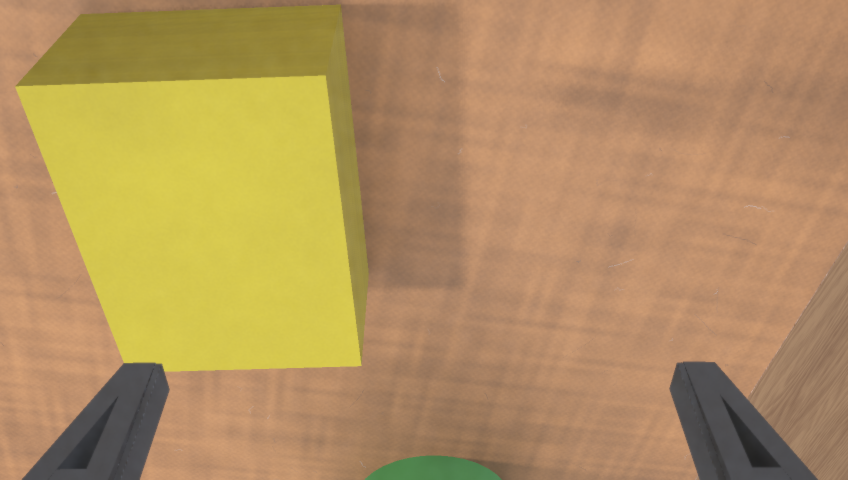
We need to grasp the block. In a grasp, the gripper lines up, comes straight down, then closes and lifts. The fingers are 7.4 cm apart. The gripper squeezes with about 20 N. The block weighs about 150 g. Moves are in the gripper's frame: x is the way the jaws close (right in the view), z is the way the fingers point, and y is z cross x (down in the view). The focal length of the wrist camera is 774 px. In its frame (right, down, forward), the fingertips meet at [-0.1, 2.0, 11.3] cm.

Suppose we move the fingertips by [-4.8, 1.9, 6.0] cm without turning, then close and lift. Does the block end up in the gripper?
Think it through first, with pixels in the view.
Open fingertips: [38, 230] and [371, 230]
Their height above the table: 3.2 cm
Way in: clear.
The fingers overlap it by 0.4 cm from their tips.
Width at the pads: 5.8 cm
Once gripped, the pads press on it head-on.
Weight: about 150 g
Center of mass: [228, 199], 0.2 cm horizontally from the middle of where it's gripped
The pads can hold that.
Answer: Yes
